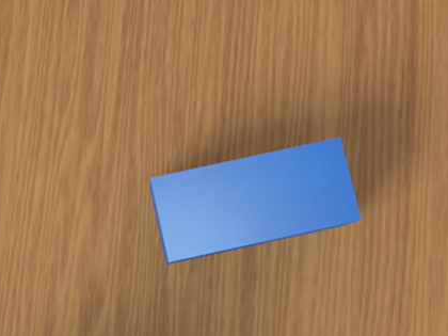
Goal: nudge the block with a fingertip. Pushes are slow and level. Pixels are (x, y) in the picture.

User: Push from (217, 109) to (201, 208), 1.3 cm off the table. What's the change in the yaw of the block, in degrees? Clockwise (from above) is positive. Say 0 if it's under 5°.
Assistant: -36
